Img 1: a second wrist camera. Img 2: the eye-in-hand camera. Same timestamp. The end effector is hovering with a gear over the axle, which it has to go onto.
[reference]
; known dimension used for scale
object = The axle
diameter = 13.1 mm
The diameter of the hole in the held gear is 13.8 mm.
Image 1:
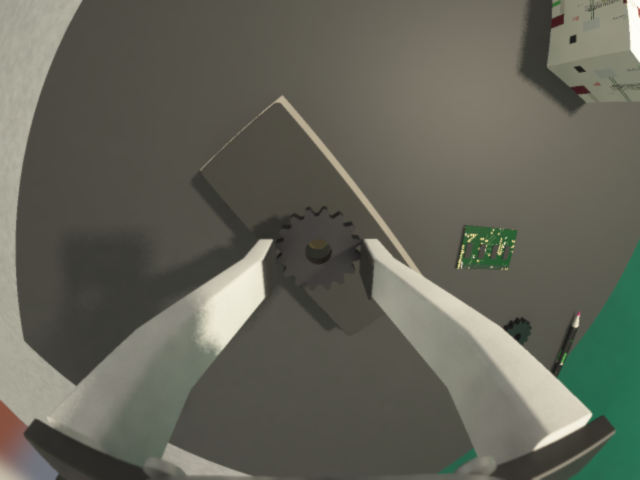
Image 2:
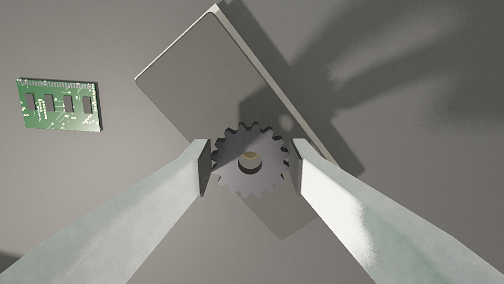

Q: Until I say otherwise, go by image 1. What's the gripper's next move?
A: It's lined up and straight, so push it straight on.
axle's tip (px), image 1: (317, 239)
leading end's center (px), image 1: (318, 246)
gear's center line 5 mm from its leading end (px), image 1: (318, 249)
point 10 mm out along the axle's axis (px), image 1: (318, 245)
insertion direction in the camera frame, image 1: [-0.02, -0.31, 0.95]
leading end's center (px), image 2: (250, 158)
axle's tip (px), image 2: (250, 150)
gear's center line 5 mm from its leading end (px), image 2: (250, 161)
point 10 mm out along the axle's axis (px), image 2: (250, 156)
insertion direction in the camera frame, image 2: [0.00, -0.30, 0.95]
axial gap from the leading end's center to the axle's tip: 12.8 mm
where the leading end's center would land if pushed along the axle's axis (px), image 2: (250, 150)
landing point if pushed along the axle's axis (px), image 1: (317, 239)
